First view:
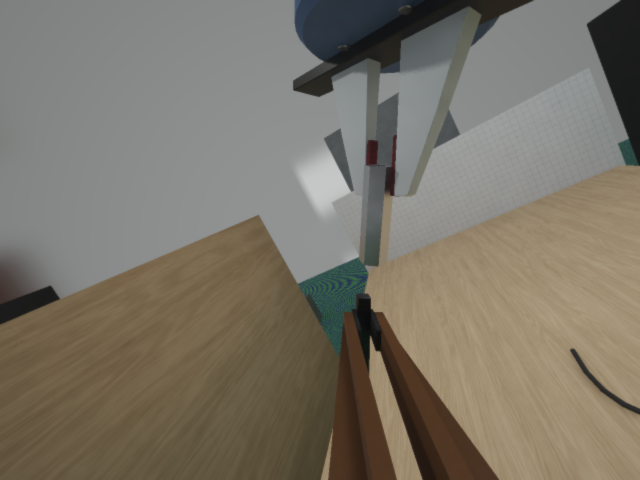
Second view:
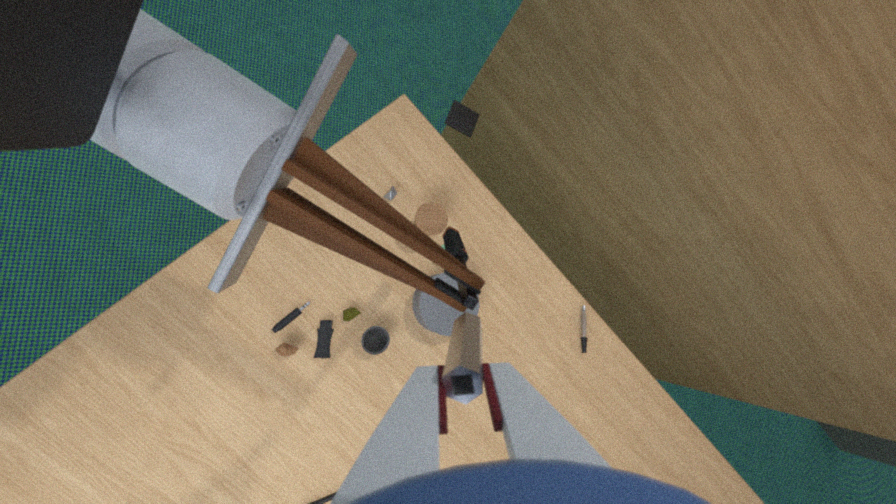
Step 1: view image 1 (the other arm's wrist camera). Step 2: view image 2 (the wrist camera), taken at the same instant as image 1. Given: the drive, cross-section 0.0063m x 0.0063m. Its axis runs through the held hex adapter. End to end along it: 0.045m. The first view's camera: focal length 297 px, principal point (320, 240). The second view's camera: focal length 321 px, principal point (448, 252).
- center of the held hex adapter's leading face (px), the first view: (372, 261)
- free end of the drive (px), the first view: (363, 295)
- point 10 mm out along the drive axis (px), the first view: (364, 275)
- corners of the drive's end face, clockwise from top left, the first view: (357, 293), (367, 293), (370, 296), (359, 297)
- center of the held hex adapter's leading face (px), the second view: (468, 325)
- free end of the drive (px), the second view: (470, 303)
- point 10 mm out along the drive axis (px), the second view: (473, 312)
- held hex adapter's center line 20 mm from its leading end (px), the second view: (466, 346)
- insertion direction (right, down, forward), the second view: [-0.06, -0.27, 0.96]
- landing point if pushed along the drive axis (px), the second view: (464, 308)
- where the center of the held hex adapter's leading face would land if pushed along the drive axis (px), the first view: (371, 295)
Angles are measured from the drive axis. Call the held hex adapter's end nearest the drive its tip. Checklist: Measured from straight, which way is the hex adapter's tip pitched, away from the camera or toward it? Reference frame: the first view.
The tip is pitched 10° away from the camera.
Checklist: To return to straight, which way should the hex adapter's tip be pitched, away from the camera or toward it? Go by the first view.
The tip should be pitched 10° toward the camera.
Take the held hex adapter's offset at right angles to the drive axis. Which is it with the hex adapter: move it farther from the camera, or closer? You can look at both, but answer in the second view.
Move it closer to the camera, 1.7 mm.
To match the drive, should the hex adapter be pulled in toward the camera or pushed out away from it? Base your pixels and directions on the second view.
Pulled in
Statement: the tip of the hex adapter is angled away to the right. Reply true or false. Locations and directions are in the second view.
true
